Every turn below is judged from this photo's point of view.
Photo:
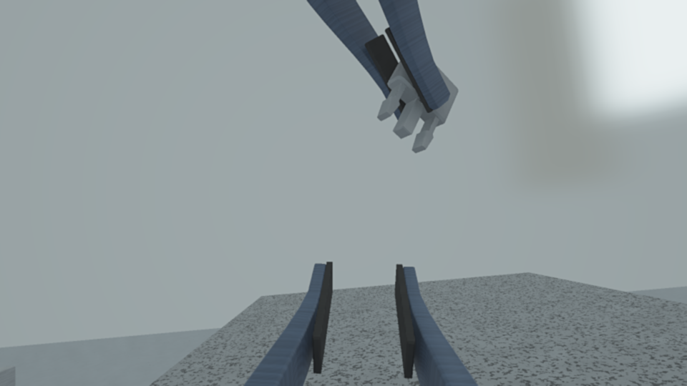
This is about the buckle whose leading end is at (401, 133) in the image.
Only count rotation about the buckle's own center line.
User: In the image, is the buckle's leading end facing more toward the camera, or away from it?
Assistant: Toward
